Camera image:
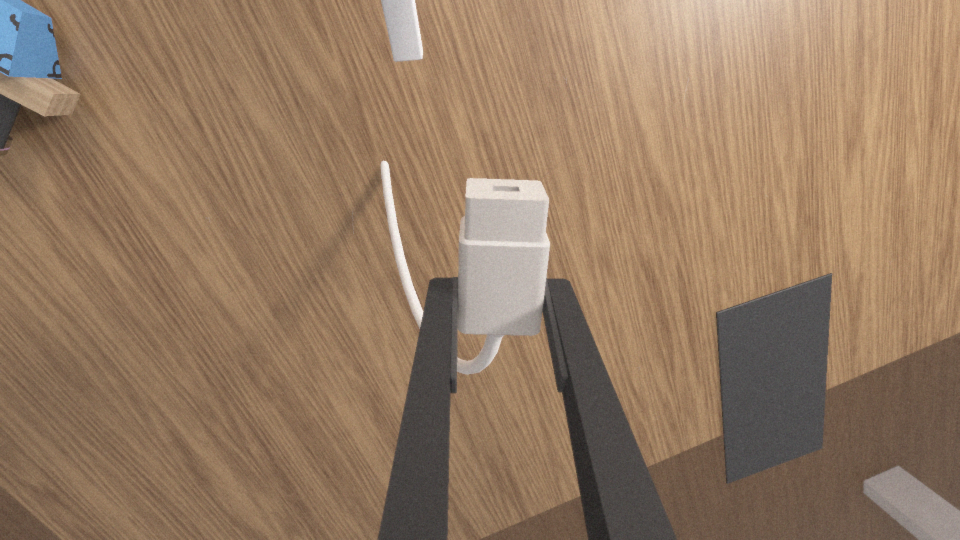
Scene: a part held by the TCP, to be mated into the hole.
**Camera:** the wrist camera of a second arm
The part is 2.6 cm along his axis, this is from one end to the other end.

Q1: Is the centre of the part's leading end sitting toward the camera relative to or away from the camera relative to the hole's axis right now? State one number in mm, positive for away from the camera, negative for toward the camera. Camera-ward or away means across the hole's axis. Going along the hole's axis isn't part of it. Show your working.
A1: Tip at (408, 57), hole at (505, 188)
Gap along the axis ≈ 30.9 mm
Pushed straight in, it lands at (412, 180)
Its miss has a component of 5.6 px away from the camera
Scale that way ≈ 1.03 px/mm
Offset = 5.6 / 1.03 = 5.4 mm
So: 5.4
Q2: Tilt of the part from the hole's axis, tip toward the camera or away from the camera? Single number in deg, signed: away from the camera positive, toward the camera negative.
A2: 22
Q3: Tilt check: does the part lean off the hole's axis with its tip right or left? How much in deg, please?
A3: right, 7°
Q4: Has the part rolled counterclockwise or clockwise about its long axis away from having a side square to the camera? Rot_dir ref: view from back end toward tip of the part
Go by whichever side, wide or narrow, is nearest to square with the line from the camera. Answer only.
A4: clockwise
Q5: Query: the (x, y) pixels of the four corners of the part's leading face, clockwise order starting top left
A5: (395, 54), (423, 52), (422, 60), (393, 62)
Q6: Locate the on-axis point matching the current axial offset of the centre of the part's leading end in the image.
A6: (513, 62)
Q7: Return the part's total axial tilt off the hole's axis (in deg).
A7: 23°
